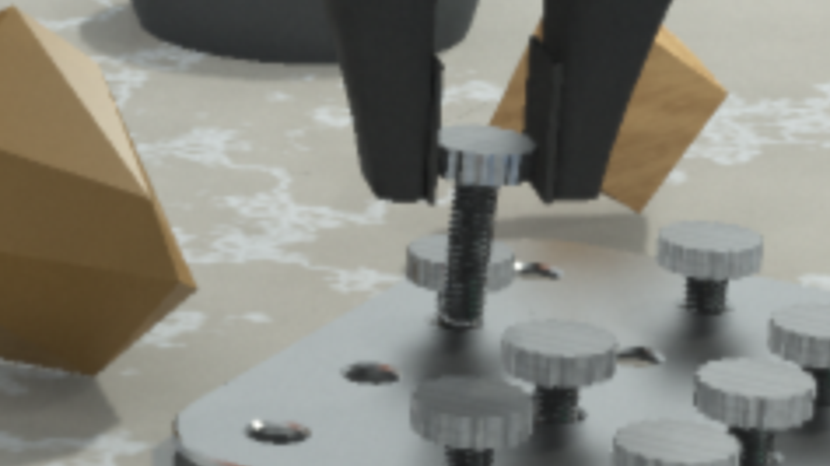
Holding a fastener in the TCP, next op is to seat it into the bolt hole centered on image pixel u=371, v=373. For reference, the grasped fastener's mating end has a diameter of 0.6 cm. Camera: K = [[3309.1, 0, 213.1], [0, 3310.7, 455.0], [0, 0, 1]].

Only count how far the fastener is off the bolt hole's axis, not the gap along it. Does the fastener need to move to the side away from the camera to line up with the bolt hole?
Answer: No
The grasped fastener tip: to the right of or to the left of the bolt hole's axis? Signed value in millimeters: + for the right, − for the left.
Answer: +11
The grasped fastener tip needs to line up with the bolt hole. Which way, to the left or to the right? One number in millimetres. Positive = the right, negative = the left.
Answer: -11
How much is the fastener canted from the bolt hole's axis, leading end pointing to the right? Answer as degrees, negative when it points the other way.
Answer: -3
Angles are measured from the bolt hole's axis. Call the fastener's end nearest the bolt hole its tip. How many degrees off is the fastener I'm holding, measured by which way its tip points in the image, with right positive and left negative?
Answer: -3°
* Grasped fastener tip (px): x=461, y=318
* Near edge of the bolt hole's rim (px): x=370, y=382
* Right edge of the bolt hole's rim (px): x=399, y=375
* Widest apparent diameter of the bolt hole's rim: 56 px
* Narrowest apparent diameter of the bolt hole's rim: 19 px
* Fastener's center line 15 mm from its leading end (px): x=473, y=205
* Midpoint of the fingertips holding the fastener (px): x=478, y=188
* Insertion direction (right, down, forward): [-0.03, 0.93, 0.36]
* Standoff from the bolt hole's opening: 7 mm
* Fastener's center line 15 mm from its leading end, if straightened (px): x=468, y=205
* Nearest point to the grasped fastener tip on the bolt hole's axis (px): x=374, y=322
